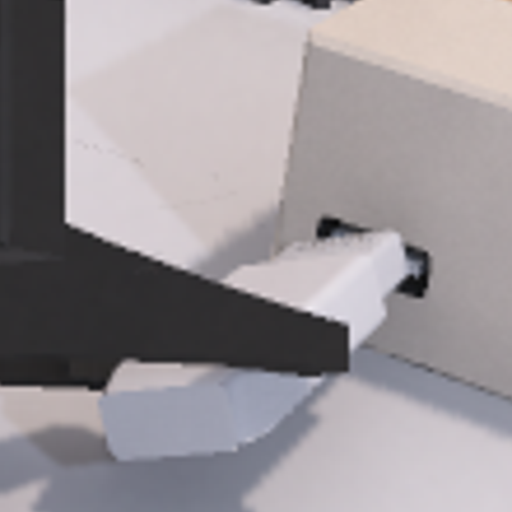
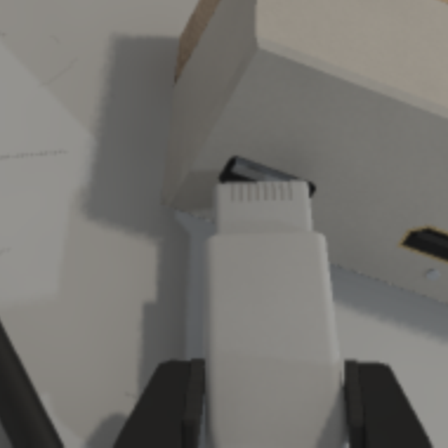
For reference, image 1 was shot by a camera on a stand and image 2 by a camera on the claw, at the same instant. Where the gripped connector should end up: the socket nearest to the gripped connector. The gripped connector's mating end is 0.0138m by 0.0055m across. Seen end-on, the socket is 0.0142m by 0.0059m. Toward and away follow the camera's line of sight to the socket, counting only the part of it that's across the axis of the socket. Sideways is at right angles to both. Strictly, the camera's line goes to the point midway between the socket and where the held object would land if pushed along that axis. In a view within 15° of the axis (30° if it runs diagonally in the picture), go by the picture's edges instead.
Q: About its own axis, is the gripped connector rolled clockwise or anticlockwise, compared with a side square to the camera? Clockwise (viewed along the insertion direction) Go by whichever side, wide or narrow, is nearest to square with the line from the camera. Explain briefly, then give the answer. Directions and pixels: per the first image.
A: Across its tip, its midline runs from x=343, y=235 to x=355, y=283
Square to the camera, that would run from x=332, y=240 to x=365, y=278
So it's rolled about 31° clockwise
So: clockwise

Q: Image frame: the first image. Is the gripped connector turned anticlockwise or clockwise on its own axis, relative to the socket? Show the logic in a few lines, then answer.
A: Across its tip, its midline runs from x=343, y=235 to x=355, y=283
Matched to the socket, that would run from x=353, y=236 to x=345, y=282
So it's rolled about 24° anticlockwise
So: anticlockwise

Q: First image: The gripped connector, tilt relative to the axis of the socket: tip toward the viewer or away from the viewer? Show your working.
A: If it were straight, the gripped connector would be seen about 33° from end-on
It's seen about 30° from end-on
Its tail end leans 33 - 30 = 3° toward the viewer, so its tip points away from the viewer
So: away

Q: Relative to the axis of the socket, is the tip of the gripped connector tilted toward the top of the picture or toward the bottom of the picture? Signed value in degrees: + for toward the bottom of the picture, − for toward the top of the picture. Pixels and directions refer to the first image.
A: -2

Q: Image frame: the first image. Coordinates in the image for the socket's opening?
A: x=372, y=257

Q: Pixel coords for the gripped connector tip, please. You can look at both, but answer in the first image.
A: x=349, y=259

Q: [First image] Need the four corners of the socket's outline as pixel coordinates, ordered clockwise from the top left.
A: x=319, y=213, x=433, y=253, x=424, y=301, x=311, y=260

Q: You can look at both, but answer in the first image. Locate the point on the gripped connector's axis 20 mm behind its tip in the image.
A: x=277, y=323

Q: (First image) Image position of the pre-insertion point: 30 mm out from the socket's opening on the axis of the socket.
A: x=247, y=353

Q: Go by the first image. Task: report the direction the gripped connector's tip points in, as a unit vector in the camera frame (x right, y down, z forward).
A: [0.38, -0.19, 0.90]

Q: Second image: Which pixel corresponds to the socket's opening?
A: x=267, y=183

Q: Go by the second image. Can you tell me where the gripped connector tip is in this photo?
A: x=260, y=195

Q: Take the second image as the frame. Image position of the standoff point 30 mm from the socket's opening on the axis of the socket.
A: x=264, y=350

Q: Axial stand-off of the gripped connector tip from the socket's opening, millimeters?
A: 3.5 mm

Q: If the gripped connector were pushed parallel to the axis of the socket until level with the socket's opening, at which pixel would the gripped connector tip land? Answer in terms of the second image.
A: x=261, y=178

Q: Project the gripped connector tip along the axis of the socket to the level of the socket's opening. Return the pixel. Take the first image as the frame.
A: x=362, y=249

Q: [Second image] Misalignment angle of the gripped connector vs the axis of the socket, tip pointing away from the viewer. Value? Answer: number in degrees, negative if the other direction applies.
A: -1
